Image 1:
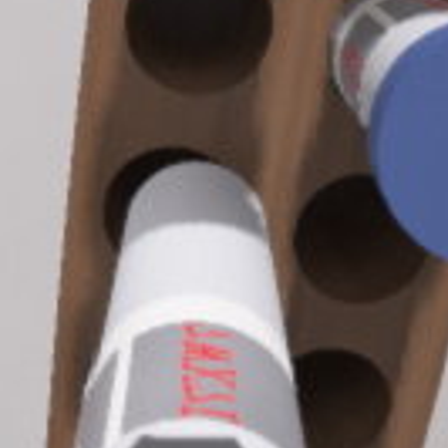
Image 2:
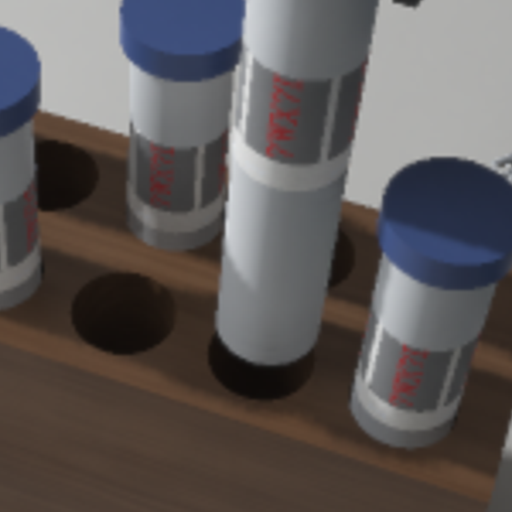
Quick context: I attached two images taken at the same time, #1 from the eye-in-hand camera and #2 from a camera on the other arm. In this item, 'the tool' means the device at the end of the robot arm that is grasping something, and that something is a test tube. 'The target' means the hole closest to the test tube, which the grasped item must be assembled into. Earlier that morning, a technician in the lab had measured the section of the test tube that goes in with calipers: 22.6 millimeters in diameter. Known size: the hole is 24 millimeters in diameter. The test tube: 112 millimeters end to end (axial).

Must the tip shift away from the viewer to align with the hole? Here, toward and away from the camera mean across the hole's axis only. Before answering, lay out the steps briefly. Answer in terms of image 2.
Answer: Image 2: tip at [267, 326], hole at [261, 356]
Image 1: tip at [196, 227], hole at [172, 214]
Let g be the gap along the axis, d the offset away from image 2's camera, and s the offset to the right in image 2
s ≈ 0.5 mm
In image 2 it looks 6.8 mm out along the axis: 0.6 g + 0.8 d = 6.8
In image 1 it looks 4.0 mm across the axis (right is positive): 0.99 d + 0.17 s = 4.0
Solving: g = 6.1 mm, d = 4.0 mm
Answer: No
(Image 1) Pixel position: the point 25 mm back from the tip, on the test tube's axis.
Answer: [195, 284]
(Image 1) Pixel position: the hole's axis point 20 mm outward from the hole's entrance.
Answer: [169, 256]
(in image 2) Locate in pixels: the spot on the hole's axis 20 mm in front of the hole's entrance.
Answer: [268, 299]
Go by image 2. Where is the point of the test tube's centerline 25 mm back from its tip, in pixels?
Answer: [277, 252]
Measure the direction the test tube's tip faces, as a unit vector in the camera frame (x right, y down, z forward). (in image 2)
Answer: [-0.06, 0.65, 0.76]
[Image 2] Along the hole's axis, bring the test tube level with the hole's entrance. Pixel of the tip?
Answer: [265, 342]
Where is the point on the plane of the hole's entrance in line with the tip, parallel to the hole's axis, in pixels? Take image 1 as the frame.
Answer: [196, 215]
